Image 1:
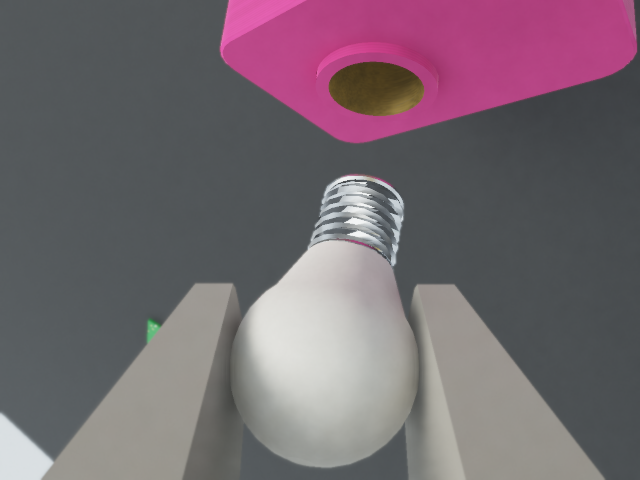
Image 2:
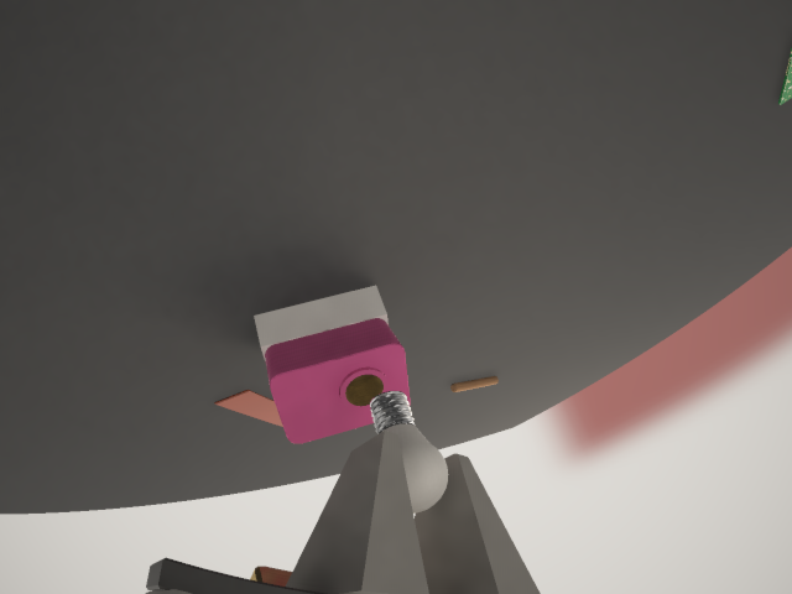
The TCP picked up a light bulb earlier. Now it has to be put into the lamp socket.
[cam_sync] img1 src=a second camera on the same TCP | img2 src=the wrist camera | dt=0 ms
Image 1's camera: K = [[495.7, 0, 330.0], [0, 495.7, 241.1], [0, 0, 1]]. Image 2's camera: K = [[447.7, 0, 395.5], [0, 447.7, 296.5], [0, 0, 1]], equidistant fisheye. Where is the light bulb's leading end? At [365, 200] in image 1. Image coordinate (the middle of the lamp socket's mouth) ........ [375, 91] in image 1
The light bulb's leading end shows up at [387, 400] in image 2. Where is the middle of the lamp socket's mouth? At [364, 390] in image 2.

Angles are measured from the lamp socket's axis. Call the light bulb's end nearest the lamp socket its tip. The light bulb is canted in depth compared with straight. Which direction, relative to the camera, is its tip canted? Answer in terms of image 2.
Toward the camera

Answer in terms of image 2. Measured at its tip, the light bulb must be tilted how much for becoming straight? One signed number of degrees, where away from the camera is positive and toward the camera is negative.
+18°

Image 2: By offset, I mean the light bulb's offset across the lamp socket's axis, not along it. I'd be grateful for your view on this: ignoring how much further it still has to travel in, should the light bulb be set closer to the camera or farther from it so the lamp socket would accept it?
farther

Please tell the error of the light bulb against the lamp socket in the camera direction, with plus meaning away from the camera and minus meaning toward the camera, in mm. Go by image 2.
-4.1 mm

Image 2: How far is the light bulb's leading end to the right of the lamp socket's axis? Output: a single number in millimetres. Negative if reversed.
5.3

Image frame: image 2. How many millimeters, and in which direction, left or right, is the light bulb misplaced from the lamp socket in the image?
5.3 mm, right

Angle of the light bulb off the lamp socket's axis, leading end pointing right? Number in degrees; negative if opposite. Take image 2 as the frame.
10
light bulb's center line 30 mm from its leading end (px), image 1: [315, 401]
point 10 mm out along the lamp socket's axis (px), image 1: [370, 156]
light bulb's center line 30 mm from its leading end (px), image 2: [413, 489]
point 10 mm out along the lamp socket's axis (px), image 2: [373, 408]
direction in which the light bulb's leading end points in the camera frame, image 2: [-0.24, -0.71, 0.66]
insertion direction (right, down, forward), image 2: [-0.33, -0.41, 0.85]
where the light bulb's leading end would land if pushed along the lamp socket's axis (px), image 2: [374, 375]
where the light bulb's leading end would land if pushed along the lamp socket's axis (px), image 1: [372, 115]

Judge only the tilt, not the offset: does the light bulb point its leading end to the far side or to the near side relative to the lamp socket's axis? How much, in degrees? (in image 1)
far side, 20°

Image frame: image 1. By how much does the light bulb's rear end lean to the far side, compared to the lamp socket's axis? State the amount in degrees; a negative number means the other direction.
-20

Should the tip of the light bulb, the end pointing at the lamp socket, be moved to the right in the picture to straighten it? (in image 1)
No
